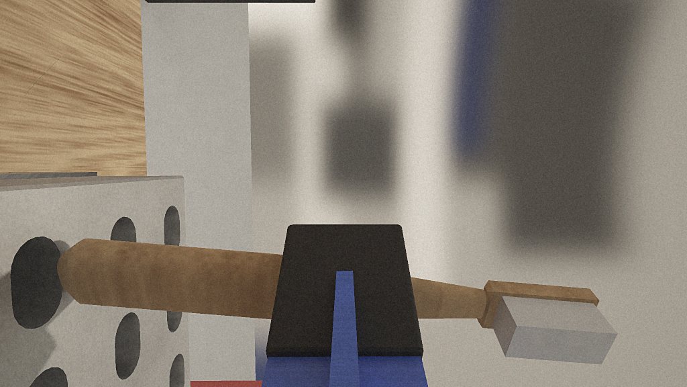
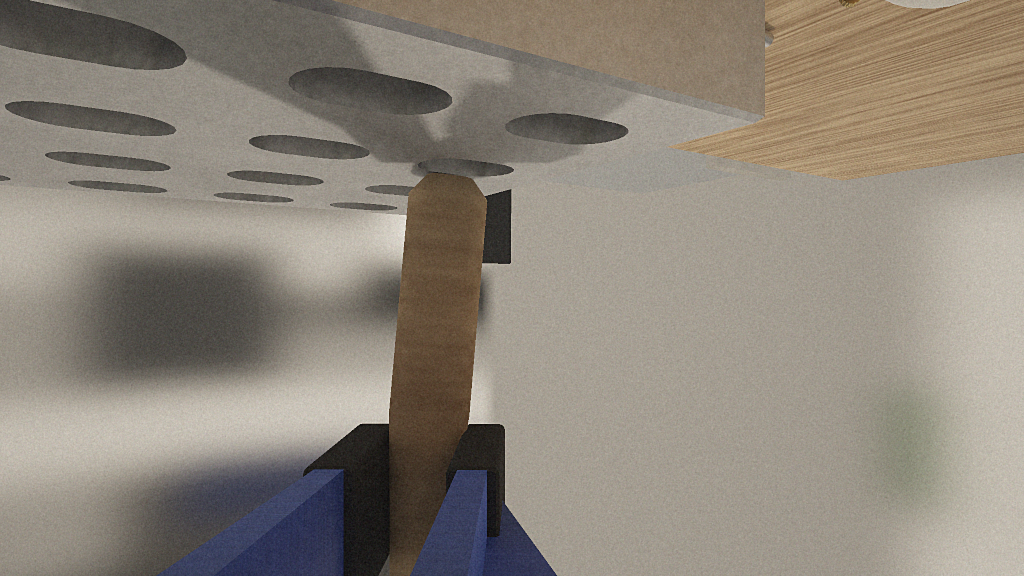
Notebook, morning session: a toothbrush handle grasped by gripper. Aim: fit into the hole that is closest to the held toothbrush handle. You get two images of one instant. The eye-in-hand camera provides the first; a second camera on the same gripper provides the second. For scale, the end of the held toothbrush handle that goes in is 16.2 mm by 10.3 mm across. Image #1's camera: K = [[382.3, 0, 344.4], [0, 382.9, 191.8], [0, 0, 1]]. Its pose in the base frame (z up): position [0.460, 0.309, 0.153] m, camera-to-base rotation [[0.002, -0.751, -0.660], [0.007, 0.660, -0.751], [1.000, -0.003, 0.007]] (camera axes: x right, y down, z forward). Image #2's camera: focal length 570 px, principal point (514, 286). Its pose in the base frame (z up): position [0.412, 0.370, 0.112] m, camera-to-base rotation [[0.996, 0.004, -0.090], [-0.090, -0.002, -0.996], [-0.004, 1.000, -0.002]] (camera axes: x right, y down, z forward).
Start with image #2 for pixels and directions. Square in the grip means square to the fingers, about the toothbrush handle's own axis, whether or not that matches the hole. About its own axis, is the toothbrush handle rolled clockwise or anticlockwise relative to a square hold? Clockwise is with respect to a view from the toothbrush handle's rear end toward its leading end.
Clockwise

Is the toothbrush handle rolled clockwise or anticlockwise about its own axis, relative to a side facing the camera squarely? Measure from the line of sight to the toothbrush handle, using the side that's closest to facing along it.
Clockwise

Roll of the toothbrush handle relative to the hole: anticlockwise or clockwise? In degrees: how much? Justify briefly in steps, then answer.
Across its leading end, its midline runs from (426, 175) to (473, 180)
Matched to the hole, that would run from (428, 173) to (470, 182)
So it's rolled about 22° anticlockwise
Answer: 22° anticlockwise

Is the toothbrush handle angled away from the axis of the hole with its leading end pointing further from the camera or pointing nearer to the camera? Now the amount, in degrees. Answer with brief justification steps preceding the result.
If it were straight, the toothbrush handle would be seen about 79° from end-on
It's seen about 77° from end-on
Its rear end leans 79 - 77 = 2° nearer to the camera, so its leading end points further from the camera
Answer: 2° further

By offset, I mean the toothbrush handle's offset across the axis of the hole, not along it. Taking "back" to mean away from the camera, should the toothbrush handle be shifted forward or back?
forward

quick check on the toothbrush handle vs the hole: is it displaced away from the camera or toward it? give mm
away from the camera, 7.4 mm
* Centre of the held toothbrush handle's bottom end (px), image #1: (68, 269)
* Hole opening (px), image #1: (38, 282)
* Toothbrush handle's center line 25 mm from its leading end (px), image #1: (176, 278)
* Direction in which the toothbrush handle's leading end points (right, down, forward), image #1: [-1.00, -0.09, -0.01]
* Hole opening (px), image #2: (466, 168)
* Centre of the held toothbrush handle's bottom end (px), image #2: (450, 178)
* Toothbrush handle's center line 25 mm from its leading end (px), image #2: (439, 298)
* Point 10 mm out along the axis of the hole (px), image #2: (466, 219)
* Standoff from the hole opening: 0.6 mm
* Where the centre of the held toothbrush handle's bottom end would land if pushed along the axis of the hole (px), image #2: (450, 175)
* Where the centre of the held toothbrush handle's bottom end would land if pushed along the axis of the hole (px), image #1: (66, 269)

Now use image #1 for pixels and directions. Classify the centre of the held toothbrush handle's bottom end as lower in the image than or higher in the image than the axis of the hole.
Higher

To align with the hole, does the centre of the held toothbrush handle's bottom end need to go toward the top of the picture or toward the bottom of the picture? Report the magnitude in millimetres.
2.6 mm down
